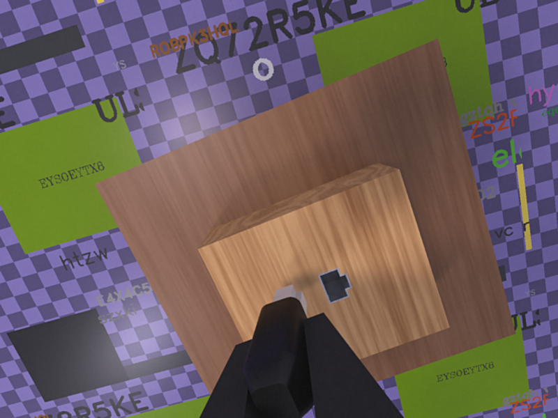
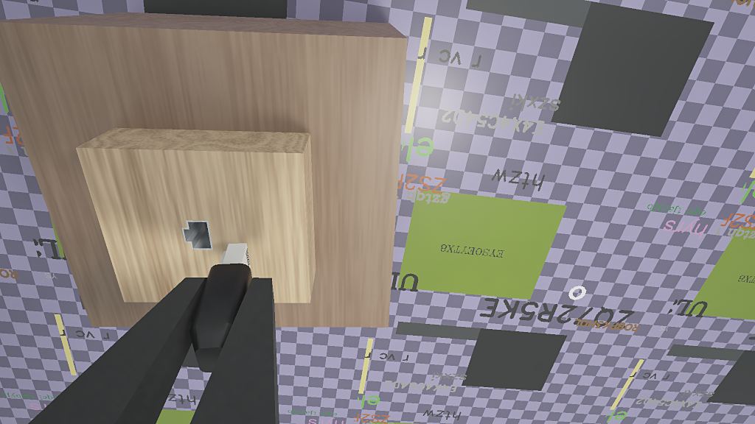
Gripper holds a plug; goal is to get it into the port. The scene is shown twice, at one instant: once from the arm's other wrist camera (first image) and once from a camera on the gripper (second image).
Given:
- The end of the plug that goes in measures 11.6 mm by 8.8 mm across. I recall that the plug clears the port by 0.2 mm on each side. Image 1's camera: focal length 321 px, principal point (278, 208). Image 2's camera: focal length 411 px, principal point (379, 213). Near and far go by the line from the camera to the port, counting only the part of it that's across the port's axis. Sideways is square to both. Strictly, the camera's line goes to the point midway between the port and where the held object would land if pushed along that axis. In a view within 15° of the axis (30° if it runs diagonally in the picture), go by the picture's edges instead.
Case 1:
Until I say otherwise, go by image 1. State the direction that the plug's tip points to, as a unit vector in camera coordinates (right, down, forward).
[0.10, -0.19, 0.98]
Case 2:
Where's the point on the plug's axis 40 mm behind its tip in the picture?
(279, 378)
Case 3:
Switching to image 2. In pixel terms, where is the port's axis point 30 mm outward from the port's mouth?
(168, 282)
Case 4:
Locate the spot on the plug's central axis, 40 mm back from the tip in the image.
(218, 336)
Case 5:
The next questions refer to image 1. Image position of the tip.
(290, 300)
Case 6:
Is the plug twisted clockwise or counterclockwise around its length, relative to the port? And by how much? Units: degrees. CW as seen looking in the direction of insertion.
counterclockwise, 0.2 deg
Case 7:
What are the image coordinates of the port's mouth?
(333, 286)
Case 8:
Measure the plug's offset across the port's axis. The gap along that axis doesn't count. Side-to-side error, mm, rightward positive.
-17.2 mm
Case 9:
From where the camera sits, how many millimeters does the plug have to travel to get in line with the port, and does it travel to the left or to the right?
17.2 mm, to the right
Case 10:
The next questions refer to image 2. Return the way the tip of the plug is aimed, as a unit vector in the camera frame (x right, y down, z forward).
[-0.13, -0.53, 0.84]
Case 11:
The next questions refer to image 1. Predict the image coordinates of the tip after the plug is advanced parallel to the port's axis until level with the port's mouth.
(289, 291)
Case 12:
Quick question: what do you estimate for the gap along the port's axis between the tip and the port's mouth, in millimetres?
7.1 mm
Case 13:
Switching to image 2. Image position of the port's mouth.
(199, 235)
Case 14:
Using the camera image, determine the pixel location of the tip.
(239, 255)
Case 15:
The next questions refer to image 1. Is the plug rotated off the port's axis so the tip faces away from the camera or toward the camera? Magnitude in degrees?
away, 3.7 deg
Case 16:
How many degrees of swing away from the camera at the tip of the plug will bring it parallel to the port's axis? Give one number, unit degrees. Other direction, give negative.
-3.7
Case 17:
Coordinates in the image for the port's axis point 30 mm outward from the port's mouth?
(352, 333)
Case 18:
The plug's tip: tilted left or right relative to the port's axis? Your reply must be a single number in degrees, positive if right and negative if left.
5.7
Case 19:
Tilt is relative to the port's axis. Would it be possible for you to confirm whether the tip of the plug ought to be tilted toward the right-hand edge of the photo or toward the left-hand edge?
It ought to be tilted toward the left-hand edge.
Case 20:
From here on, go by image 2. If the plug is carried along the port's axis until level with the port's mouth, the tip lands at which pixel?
(244, 245)
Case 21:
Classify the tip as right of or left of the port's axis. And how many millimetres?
right, 16.6 mm
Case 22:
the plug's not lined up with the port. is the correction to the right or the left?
to the left
